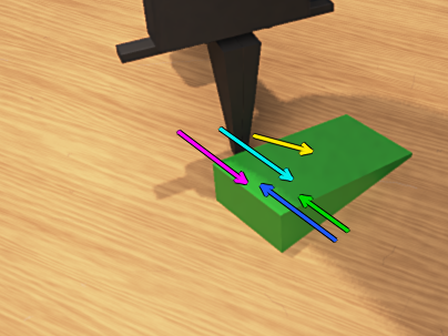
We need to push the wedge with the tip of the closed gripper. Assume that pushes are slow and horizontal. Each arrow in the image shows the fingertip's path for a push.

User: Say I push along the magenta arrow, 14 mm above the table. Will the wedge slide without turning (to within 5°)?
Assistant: No

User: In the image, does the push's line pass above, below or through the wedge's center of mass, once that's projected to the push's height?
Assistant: Below it

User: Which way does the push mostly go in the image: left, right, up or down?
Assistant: right

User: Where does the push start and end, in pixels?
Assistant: From [179, 132] to [245, 182]
